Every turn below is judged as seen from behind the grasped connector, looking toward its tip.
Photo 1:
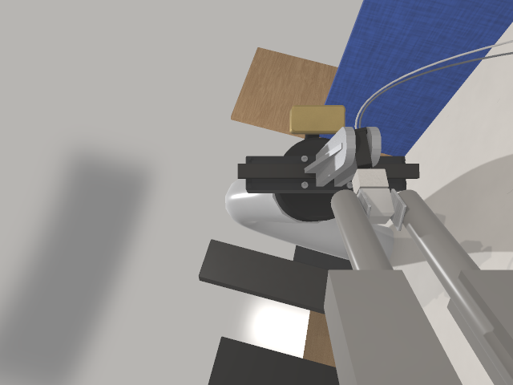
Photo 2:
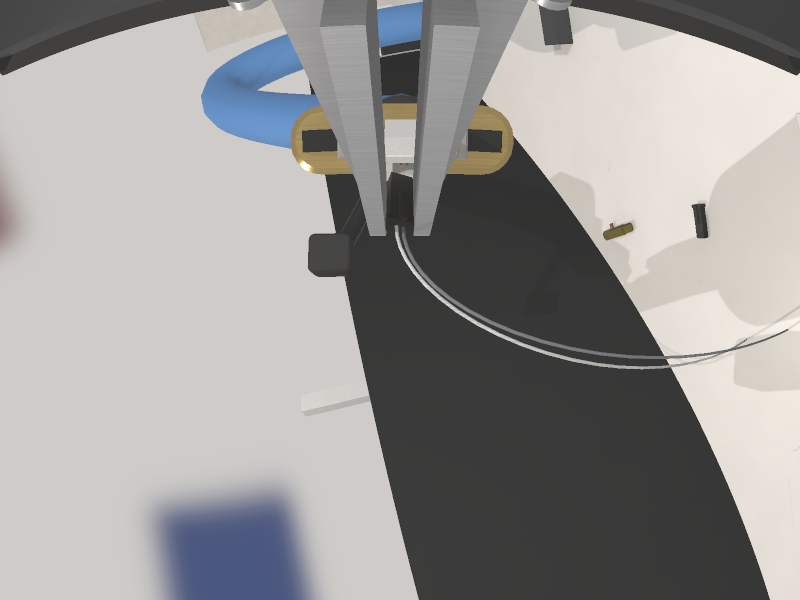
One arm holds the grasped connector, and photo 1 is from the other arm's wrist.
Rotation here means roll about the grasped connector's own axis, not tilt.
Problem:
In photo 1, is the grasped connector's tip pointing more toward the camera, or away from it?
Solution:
Toward
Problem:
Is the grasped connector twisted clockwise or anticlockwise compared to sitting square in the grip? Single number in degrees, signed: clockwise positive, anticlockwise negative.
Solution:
19.2
